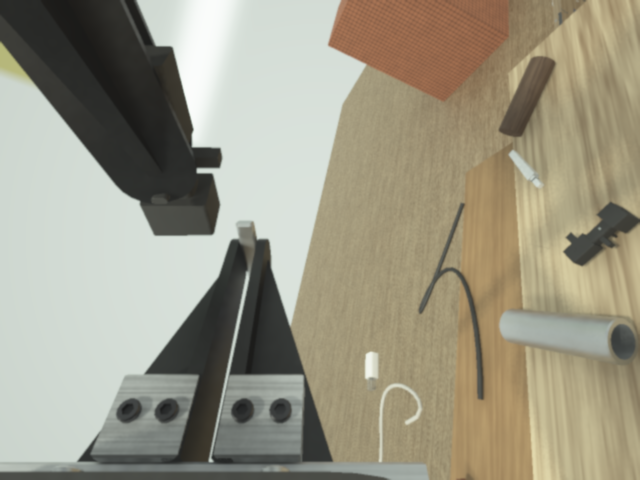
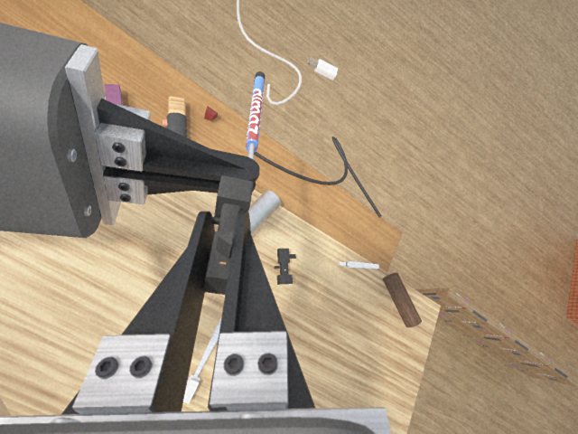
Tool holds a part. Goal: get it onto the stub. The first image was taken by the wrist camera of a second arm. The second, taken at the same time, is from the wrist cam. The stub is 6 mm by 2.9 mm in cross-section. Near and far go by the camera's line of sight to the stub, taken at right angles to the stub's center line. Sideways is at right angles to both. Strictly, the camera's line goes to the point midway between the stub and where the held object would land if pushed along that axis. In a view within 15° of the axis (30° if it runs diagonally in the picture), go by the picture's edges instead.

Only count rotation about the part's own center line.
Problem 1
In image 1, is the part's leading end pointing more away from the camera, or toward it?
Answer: away
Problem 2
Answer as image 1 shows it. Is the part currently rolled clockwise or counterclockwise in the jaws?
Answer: clockwise
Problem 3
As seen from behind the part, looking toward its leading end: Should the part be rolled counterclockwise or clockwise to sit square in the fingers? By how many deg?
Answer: 16° counterclockwise
